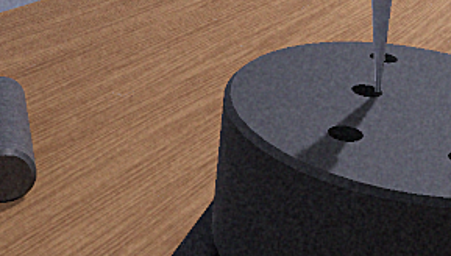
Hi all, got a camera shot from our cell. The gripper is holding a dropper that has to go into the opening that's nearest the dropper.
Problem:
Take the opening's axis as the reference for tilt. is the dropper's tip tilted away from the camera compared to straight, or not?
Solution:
yes
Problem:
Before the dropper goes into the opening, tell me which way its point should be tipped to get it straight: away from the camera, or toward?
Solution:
Toward
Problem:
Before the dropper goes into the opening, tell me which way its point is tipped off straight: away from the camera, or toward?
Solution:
Away
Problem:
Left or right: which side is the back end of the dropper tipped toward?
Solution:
Left
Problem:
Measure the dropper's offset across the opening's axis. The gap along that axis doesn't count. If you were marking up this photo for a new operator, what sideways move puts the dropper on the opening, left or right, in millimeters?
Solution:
Left, 3 mm
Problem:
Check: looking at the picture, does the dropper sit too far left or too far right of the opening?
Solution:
Too far right
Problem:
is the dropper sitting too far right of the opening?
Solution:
yes
